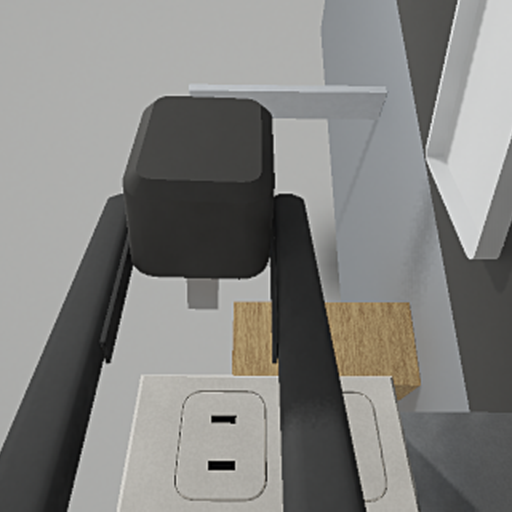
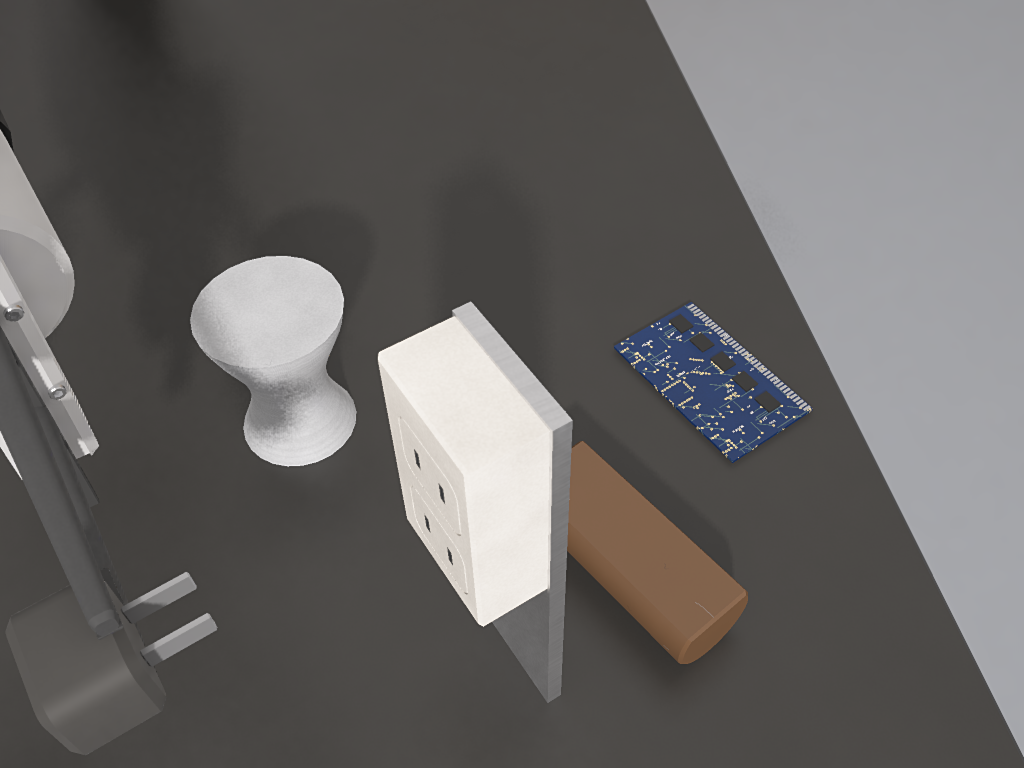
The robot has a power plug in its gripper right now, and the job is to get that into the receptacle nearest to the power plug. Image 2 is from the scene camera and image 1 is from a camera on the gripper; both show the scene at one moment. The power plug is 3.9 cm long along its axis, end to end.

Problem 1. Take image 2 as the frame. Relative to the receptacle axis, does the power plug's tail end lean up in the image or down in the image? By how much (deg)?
1.2° down
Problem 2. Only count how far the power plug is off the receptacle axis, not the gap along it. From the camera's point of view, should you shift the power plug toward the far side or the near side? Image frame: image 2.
The far side
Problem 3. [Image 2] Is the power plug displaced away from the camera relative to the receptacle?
No
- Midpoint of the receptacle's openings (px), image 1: [222, 441]
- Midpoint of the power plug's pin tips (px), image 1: [205, 283]
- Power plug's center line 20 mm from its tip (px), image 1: [204, 215]
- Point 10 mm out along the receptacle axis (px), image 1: [221, 422]
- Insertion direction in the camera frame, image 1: [-0.01, 0.81, 0.58]
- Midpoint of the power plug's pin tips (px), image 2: [202, 599]
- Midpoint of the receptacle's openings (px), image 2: [429, 476]
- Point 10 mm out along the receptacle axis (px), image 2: [395, 494]
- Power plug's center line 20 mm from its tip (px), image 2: [121, 645]
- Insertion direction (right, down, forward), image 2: [0.84, -0.43, 0.33]
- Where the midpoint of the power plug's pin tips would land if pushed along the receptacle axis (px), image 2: [433, 477]
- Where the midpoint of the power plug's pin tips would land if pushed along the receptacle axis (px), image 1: [214, 432]
